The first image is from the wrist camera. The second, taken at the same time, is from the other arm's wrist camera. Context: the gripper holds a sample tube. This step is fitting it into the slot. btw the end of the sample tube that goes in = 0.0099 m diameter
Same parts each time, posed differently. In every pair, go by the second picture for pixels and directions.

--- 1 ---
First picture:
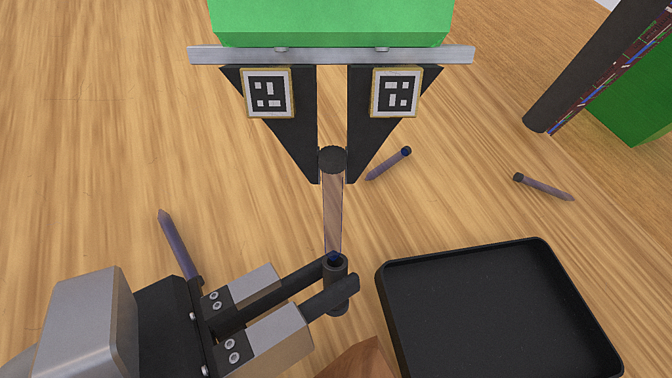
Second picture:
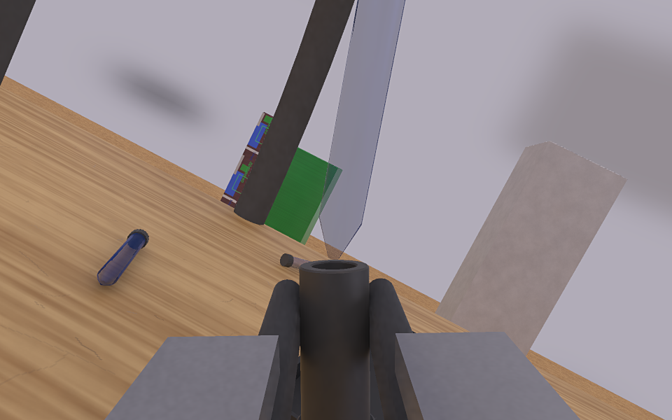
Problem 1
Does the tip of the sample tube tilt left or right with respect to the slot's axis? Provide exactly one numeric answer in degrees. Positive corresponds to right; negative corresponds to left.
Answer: -11

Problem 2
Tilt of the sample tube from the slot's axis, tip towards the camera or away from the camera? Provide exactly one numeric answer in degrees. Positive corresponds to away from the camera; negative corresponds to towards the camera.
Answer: 6

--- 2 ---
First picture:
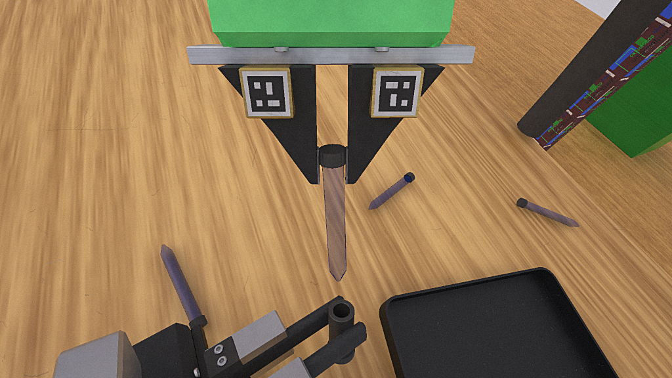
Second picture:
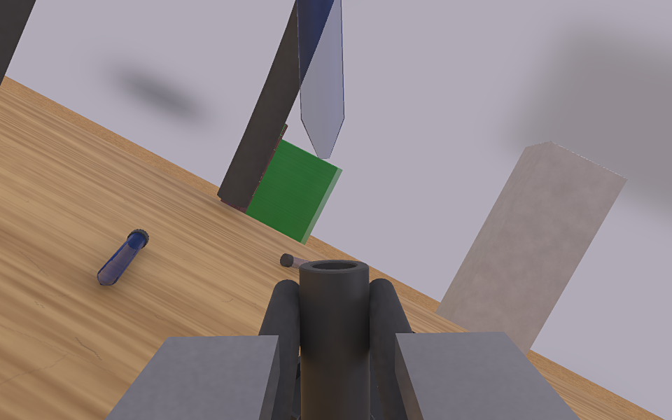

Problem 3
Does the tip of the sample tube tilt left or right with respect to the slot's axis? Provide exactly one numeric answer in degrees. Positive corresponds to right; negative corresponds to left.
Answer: 1

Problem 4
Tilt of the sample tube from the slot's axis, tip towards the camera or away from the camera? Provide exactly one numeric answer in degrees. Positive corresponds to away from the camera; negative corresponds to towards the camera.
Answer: 2

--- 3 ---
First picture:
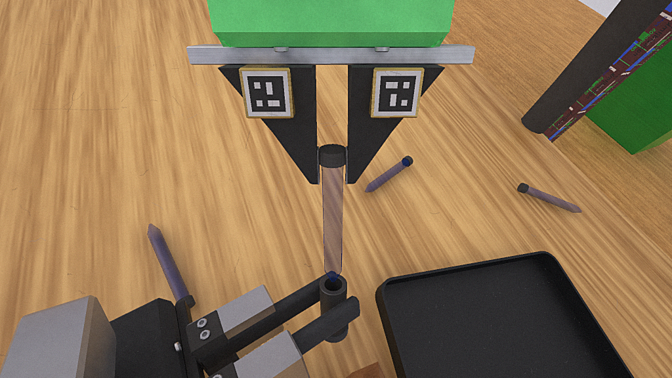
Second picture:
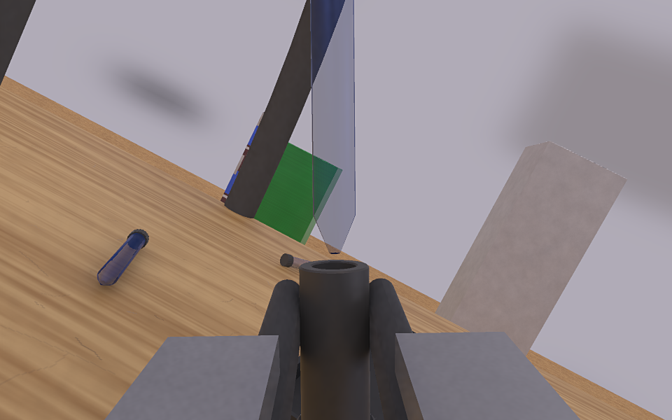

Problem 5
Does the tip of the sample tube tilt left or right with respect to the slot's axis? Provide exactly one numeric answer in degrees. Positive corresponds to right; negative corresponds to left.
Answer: 0

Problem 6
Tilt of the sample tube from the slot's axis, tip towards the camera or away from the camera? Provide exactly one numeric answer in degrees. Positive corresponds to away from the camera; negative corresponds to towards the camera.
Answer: 0

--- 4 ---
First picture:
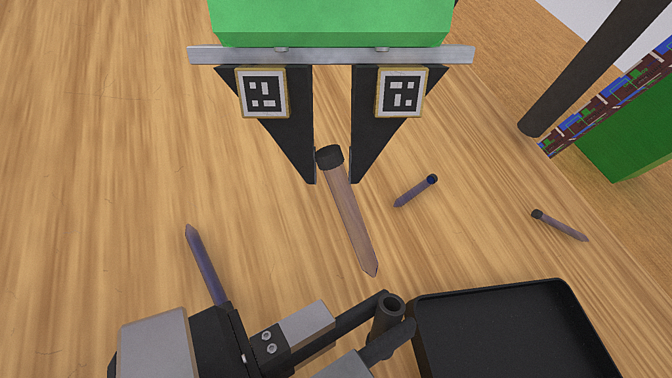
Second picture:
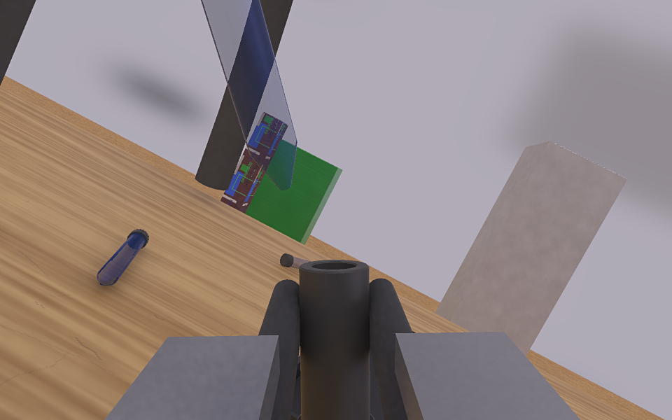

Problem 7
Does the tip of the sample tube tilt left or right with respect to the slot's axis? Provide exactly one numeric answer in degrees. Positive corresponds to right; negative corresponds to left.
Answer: 13

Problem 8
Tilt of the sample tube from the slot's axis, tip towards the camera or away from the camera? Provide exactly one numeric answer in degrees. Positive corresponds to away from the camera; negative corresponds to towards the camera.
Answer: 21
